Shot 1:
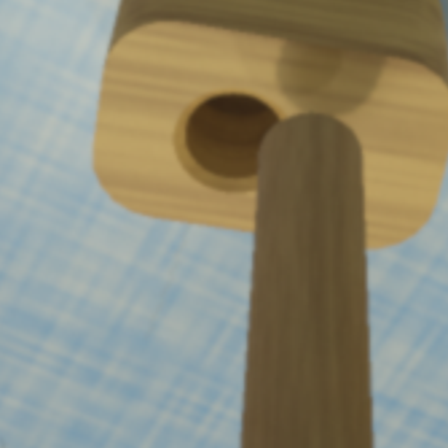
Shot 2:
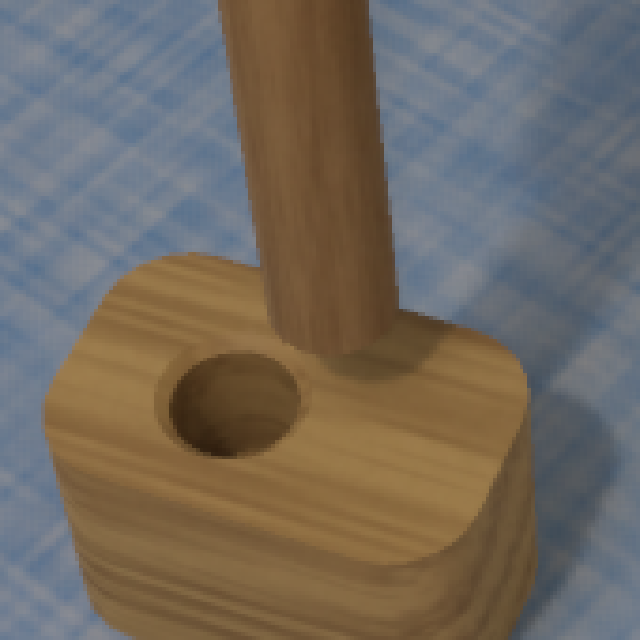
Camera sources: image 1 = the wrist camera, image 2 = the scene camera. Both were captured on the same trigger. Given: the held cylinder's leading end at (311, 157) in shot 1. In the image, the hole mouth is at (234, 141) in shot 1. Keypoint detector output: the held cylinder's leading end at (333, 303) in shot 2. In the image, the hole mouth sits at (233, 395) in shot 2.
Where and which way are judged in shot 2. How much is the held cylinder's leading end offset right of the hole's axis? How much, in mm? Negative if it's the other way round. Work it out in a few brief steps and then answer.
Leading end at (333, 303), hole at (233, 395)
Gap along the axis ≈ 11.4 mm
Pushed straight in, it lands at (342, 374)
Its miss has a component of 111.0 px right
Scale that way ≈ 9.81 px/mm
Offset = 111.0 / 9.81 = 11.3 mm
Answer: +11.3
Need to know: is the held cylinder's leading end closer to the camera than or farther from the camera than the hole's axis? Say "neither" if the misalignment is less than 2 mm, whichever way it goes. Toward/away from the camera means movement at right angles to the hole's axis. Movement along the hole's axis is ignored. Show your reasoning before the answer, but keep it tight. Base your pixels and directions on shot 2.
Shot 2: leading end at (333, 303), hole at (233, 395)
Shot 1: leading end at (311, 157), hole at (234, 141)
Let g be the gap along the axis, d the offset away from shot 2's camera, and s the offset to the right in shot 2
s ≈ 11.3 mm
In shot 2 it looks 7.2 mm out along the axis: 0.62 g + 0.79 d - 0.02 s = 7.2
In shot 1 it looks 1.1 mm out along the axis: 0.52 g - 0.76 d - 0.39 s = 1.1
Solving: g = 11.3 mm, d = 0.5 mm
Answer: neither
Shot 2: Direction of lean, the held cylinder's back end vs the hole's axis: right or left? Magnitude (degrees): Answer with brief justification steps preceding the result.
Leading end at (333, 303)
30 mm back along its center line: (305, 96)
If it were straight, that would be at (305, 96)
The difference has a component of 0.0 px right
At about 10.92 px/mm, that's 0.0 / 10.92 = 0.0 mm
Its back end leans asin(0.0 / 30) = 0° that way
Answer: 0°
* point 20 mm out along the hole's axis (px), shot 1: (226, 225)
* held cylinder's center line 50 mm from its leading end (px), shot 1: (307, 420)
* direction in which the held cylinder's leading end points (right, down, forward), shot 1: [-0.04, -0.52, 0.85]
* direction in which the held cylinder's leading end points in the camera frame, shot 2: [0.08, 0.66, 0.74]
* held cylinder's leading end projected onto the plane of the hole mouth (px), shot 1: (311, 112)
